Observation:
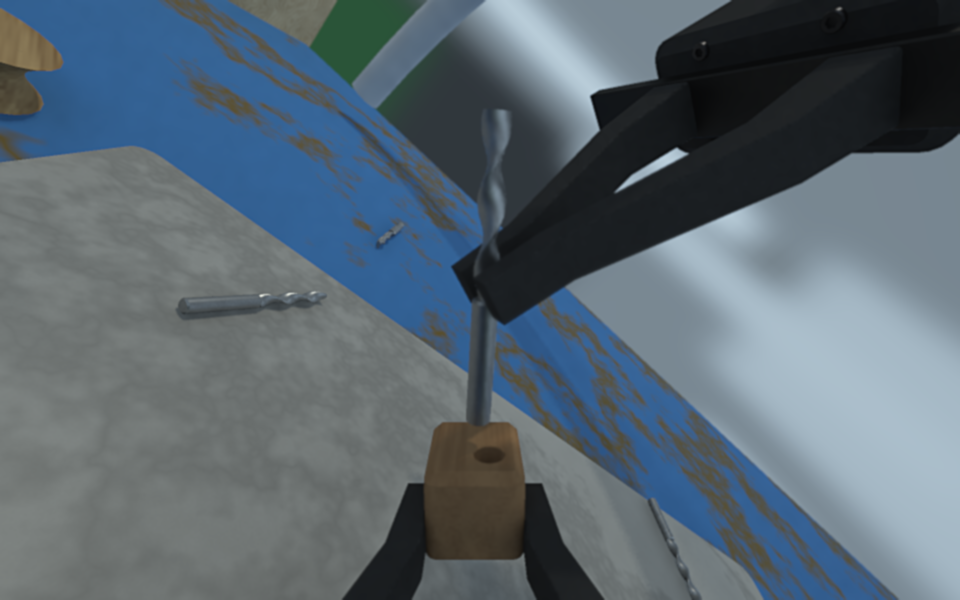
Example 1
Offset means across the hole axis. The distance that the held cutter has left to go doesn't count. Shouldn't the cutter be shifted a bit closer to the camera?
Yes

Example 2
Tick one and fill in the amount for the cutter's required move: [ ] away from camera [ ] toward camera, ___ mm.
Toward camera, 4.4 mm

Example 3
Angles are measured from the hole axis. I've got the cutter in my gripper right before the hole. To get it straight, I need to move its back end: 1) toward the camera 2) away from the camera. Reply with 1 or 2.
2

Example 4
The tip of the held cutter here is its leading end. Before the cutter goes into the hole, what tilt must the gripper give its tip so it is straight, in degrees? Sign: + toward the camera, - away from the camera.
+7°

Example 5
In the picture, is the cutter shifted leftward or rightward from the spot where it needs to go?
It's shifted leftward.

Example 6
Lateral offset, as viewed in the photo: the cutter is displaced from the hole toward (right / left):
Left

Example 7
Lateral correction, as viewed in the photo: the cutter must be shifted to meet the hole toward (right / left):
Right

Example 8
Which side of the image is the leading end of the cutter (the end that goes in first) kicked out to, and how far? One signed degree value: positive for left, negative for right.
3°

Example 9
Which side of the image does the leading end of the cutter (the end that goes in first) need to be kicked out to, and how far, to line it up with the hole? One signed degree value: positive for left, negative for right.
-3°
